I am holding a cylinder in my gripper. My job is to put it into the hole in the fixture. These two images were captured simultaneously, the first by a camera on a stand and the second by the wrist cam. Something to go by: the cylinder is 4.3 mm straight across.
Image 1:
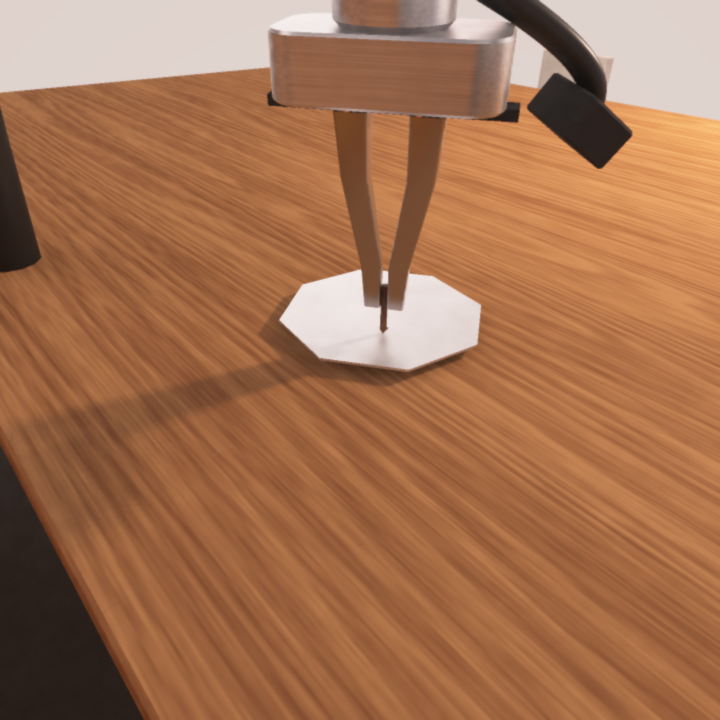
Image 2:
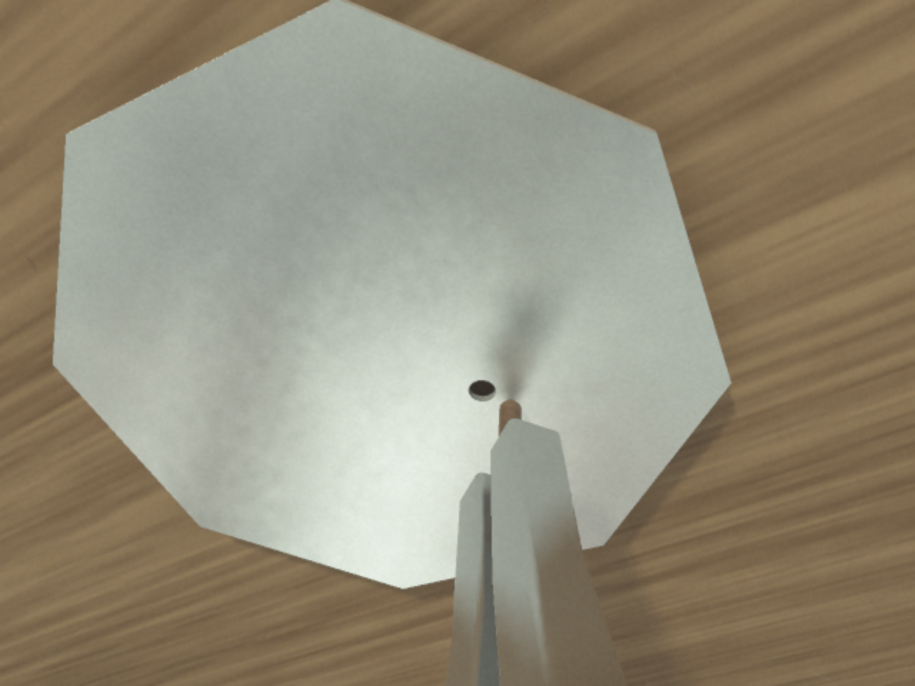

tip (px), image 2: [510, 400]
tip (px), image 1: [382, 332]
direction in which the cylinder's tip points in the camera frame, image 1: [-0.02, 0.83, 0.56]
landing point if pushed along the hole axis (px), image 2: [510, 399]
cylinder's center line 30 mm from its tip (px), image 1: [385, 289]
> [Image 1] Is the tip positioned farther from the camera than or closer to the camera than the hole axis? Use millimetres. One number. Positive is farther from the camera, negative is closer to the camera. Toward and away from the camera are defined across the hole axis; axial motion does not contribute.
-6.0
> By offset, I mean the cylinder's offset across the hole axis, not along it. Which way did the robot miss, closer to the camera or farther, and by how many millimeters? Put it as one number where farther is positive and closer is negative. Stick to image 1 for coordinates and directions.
-6.0 mm
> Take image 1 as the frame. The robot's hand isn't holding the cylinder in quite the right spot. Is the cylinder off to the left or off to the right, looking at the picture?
It's off to the left.
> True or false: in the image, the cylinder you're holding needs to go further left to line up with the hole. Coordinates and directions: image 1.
False
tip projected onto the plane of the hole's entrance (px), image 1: [382, 333]
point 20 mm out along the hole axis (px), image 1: [385, 299]
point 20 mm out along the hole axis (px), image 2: [475, 462]
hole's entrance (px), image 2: [482, 390]
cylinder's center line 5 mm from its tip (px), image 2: [510, 416]
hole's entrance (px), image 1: [384, 328]
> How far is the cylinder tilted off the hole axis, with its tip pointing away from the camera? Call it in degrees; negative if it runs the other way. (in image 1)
0
